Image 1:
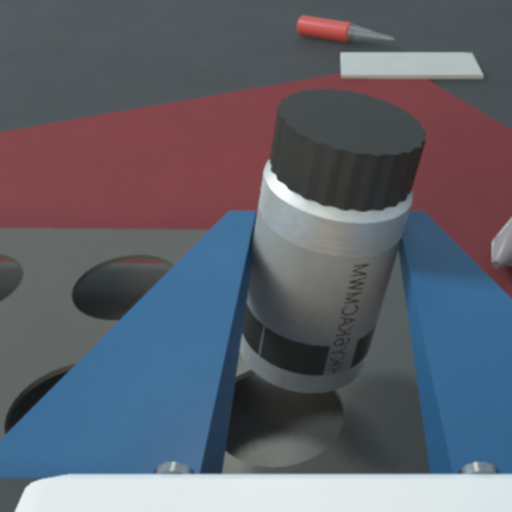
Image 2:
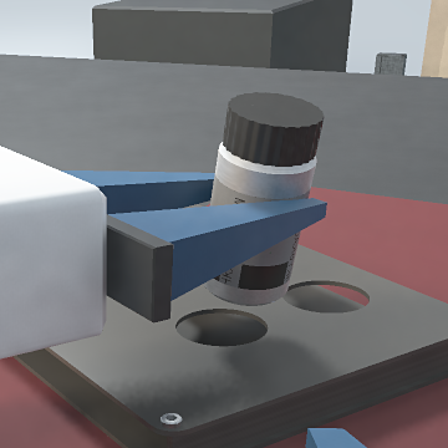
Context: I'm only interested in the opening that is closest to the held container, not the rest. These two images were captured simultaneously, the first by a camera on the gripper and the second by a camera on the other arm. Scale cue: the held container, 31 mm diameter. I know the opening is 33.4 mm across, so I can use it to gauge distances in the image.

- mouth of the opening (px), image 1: (277, 411)
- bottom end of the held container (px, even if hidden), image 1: (301, 350)
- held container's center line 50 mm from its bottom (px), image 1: (341, 170)
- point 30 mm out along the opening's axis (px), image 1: (272, 318)
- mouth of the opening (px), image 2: (221, 326)
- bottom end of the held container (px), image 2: (242, 285)
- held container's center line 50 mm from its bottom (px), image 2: (269, 145)
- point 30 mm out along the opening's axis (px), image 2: (224, 246)
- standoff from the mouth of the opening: 17 mm
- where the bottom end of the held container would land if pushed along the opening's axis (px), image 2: (240, 329)
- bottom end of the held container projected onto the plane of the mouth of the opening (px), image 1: (302, 400)
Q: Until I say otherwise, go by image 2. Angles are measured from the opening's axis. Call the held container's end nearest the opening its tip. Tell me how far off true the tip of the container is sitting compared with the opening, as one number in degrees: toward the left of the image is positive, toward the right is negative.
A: 7°
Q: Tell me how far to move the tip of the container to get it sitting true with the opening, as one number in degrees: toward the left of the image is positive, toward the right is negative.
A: -7°
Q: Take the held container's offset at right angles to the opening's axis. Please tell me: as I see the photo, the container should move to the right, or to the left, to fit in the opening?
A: To the left
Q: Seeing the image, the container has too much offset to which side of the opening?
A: The right
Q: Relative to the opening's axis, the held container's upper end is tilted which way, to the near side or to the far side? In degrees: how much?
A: near side, 8°
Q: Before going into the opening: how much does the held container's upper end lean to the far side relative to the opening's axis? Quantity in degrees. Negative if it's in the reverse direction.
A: -8
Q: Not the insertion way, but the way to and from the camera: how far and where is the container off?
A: 2 mm too close to the camera
